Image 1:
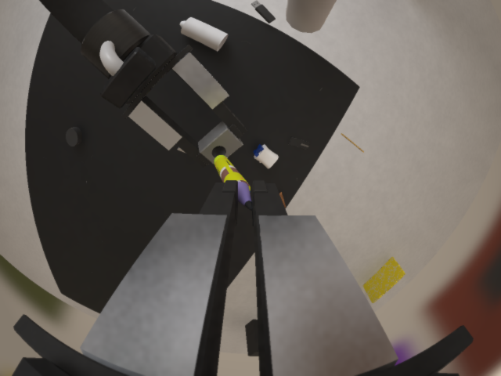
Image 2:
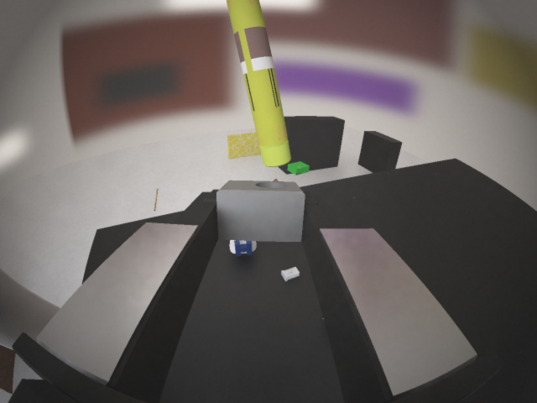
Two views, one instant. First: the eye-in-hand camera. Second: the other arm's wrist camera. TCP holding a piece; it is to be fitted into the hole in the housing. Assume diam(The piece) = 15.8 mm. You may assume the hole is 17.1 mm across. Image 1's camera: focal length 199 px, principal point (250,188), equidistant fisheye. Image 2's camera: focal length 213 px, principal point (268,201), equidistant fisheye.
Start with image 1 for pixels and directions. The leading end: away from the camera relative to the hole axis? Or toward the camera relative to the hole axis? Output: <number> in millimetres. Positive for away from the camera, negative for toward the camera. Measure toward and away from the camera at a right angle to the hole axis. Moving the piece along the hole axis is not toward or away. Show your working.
Image 1: leading end at (220,161), hole at (219,152)
Image 2: leading end at (277,162), hole at (270,184)
Let g be the gap along the axis, d the offset away from image 1's camera, and s the offset to the right in image 1
s ≈ -1.1 mm
In image 1 it looks 10.8 mm out along the axis: 0.53 g + 0.85 d = 10.8
In image 2 it looks 12.9 mm out along the axis: 0.98 g + 0.16 d + 0.08 s = 12.9
Solving: g = 12.4 mm, d = 4.9 mm
So: 4.9
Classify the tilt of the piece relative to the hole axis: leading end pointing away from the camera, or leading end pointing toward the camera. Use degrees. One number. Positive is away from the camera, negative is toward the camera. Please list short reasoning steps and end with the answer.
If it were straight, the piece would be seen about 35° from end-on
It's seen about 15° from end-on
Its tail end leans 35 - 15 = 20° toward the camera, so its leading end points away from the camera
So: 20
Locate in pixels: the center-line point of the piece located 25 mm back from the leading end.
(224,167)
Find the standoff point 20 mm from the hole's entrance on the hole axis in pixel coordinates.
(221,161)
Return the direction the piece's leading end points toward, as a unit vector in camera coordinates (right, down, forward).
[-0.28, -0.34, 0.90]
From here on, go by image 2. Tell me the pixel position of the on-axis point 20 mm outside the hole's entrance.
(272,148)
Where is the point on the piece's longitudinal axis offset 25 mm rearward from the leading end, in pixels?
(268,118)
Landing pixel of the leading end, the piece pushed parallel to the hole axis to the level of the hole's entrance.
(276,183)
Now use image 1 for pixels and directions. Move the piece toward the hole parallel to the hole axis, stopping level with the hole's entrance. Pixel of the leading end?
(219,155)
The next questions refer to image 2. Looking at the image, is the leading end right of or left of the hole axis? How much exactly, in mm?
3.1 mm right
